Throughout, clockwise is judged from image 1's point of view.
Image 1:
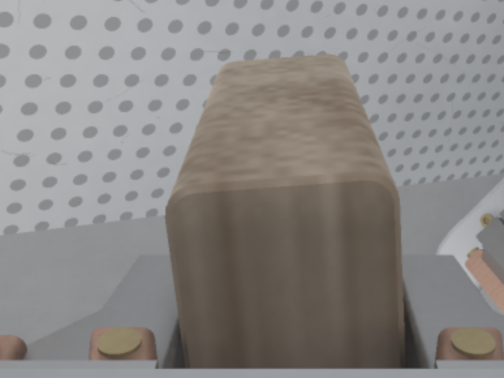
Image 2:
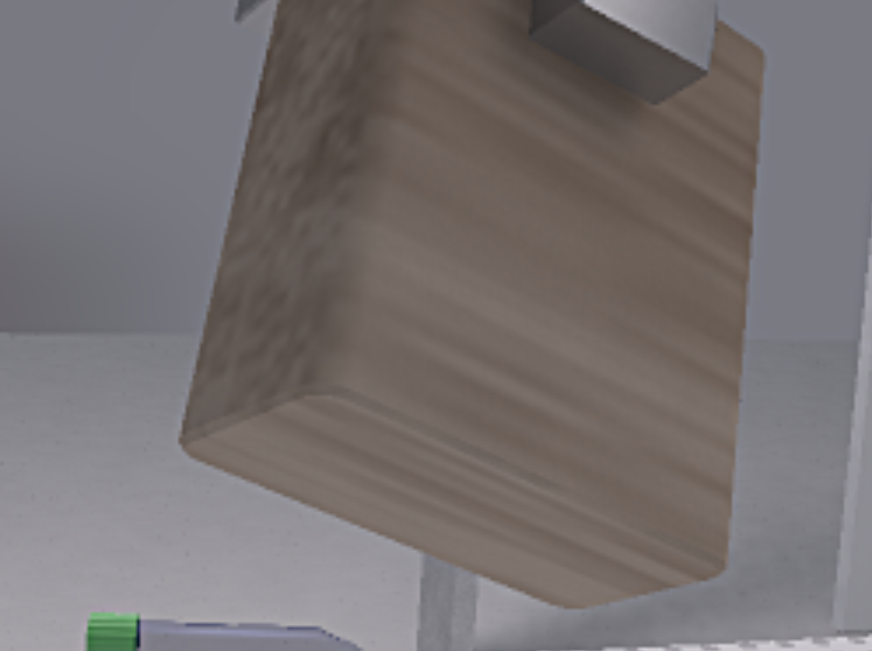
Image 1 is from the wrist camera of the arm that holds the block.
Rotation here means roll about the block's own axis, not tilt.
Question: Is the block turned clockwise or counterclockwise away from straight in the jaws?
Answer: counterclockwise
